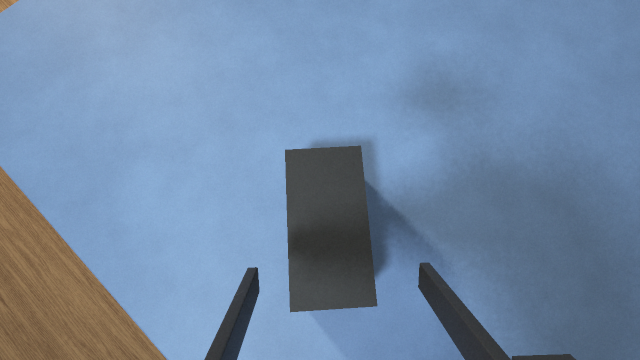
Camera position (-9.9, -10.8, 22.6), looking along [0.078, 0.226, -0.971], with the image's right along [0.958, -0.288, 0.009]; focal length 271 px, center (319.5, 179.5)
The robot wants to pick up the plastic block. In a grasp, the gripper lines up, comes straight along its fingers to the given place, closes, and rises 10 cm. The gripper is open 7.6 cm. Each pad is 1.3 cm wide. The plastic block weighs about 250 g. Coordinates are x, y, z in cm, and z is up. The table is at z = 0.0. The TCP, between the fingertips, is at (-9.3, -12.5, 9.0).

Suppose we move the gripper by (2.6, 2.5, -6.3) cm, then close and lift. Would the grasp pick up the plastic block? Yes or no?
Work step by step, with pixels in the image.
Open fingertips: (304, 223) and (408, 221)
Their height above the table: 2.7 cm
Way in: a finger hits the plastic block at (296, 249).
Answer: No

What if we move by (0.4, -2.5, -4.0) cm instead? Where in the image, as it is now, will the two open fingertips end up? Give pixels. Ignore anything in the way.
(288, 312) and (415, 308)

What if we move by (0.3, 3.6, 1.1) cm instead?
(241, 202) and (404, 198)
